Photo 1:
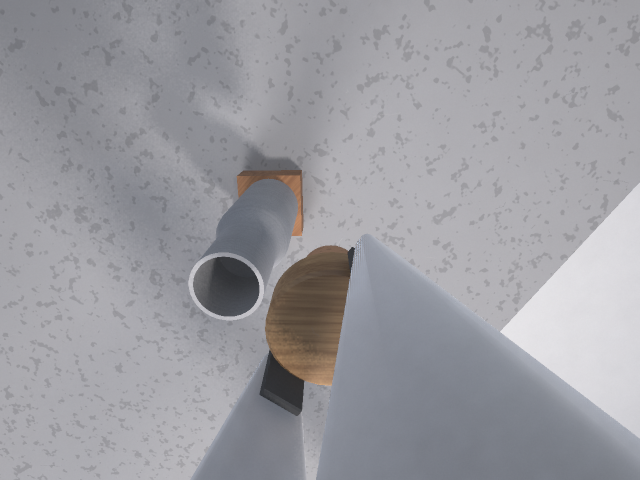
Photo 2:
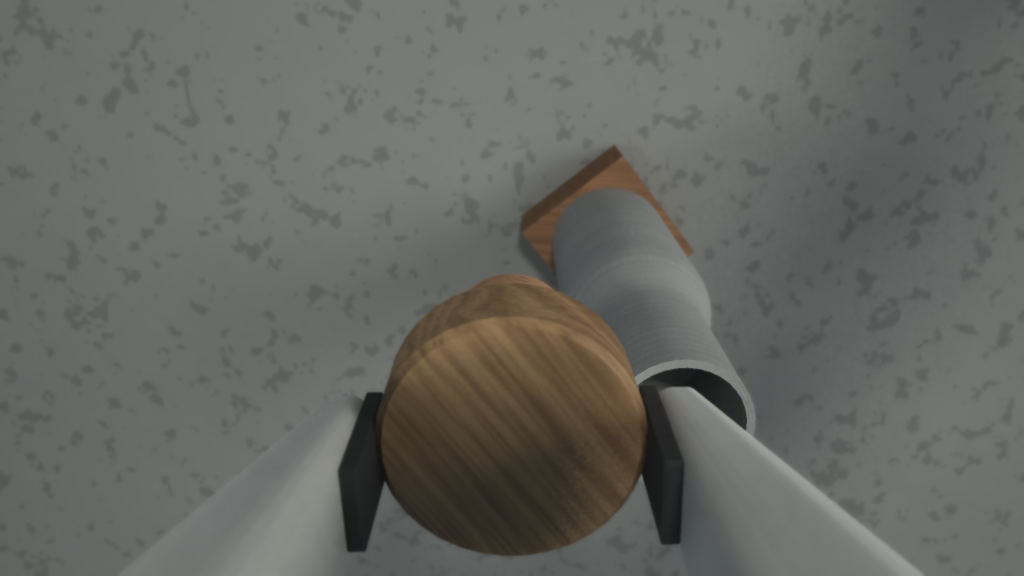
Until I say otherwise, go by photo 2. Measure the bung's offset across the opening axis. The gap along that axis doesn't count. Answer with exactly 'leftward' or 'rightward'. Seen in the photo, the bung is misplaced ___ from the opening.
leftward
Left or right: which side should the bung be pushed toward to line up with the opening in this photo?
right
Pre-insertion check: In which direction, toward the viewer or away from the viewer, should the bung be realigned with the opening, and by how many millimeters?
Away from the viewer, 32.6 mm
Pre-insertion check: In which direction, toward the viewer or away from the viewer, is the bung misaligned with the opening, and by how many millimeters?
Toward the viewer, 32.6 mm
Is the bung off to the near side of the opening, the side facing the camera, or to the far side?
near
